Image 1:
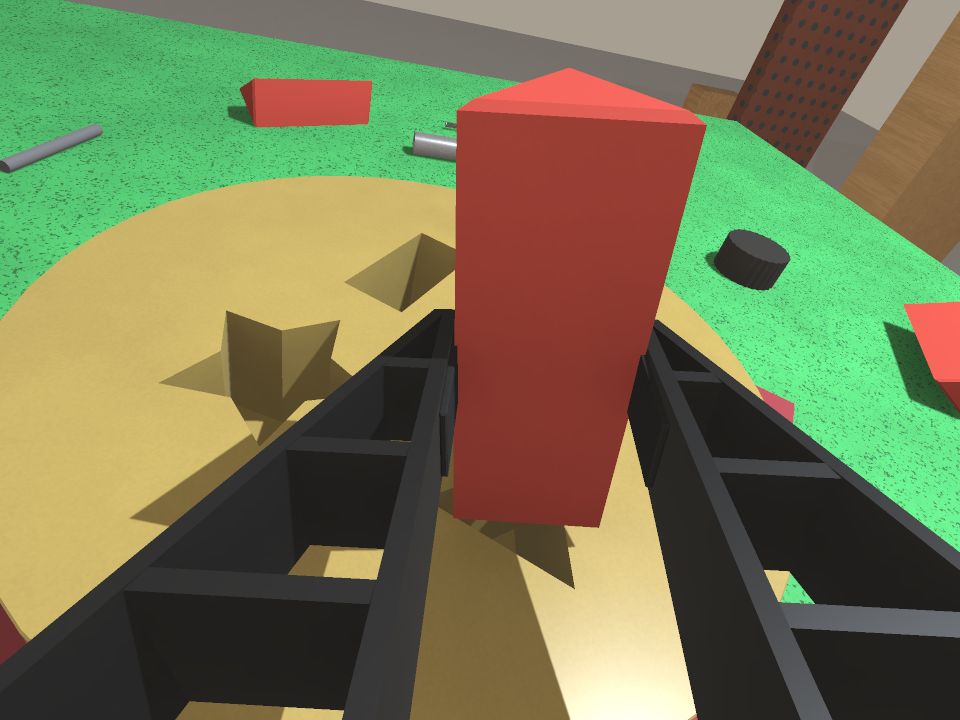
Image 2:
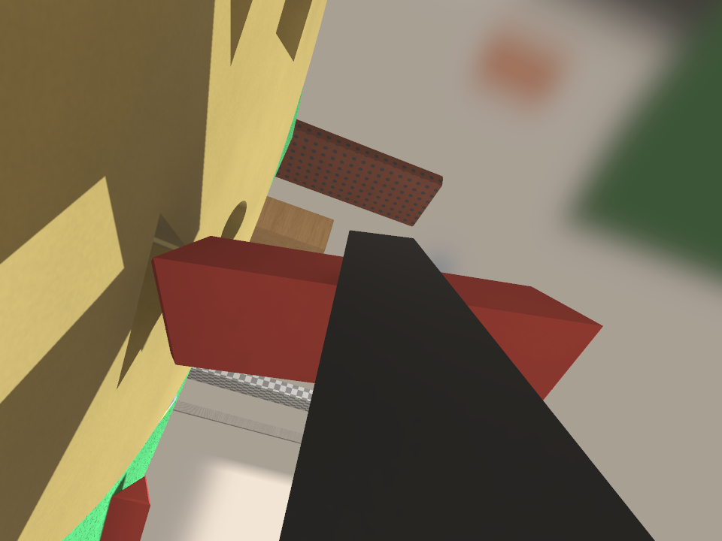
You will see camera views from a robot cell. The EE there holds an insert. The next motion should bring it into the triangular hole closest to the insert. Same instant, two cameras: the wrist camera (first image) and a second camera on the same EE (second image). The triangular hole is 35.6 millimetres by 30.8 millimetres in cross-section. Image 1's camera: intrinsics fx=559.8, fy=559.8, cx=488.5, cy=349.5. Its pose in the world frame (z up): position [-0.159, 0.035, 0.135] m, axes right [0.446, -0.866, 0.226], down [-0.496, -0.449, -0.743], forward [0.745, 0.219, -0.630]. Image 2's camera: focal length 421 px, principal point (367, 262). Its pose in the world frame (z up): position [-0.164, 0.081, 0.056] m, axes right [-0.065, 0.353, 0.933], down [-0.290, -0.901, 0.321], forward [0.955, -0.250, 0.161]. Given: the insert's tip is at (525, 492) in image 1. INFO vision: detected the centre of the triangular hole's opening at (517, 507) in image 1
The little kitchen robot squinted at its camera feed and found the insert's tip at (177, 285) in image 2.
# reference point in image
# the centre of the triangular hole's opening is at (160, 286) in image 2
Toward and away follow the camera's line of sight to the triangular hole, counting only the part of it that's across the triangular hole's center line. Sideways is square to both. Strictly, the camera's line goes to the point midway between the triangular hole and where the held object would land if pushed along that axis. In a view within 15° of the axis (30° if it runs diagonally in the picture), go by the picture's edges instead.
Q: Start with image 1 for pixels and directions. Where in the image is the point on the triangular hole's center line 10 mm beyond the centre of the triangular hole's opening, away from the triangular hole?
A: (530, 480)
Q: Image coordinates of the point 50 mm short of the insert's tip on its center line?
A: (550, 300)
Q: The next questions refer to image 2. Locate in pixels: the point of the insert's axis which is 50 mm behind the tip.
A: (413, 320)
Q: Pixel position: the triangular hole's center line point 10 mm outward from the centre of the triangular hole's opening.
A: (210, 302)
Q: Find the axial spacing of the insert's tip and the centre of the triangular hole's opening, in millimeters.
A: 2 mm
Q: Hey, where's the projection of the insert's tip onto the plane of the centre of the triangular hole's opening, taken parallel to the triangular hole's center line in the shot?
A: (166, 281)
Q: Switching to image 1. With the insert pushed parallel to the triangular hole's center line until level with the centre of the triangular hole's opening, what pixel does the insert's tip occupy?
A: (522, 498)
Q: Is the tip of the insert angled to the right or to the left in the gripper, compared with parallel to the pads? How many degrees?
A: Left, 1 deg
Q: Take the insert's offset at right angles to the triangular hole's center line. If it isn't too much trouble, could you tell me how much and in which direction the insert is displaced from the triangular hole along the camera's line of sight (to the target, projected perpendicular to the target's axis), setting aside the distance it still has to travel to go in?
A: 3 mm away from the camera
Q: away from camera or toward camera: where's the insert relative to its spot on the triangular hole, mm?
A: away from camera, 3 mm
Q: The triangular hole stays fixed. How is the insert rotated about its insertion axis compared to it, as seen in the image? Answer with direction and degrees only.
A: counterclockwise 24 degrees
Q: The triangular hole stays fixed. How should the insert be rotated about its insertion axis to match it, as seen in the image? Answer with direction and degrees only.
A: clockwise 24 degrees
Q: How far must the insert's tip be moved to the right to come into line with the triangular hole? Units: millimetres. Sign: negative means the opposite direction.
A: 0
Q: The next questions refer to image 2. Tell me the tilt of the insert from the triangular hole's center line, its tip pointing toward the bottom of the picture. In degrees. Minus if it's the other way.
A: 9
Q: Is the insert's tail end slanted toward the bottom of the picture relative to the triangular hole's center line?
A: No
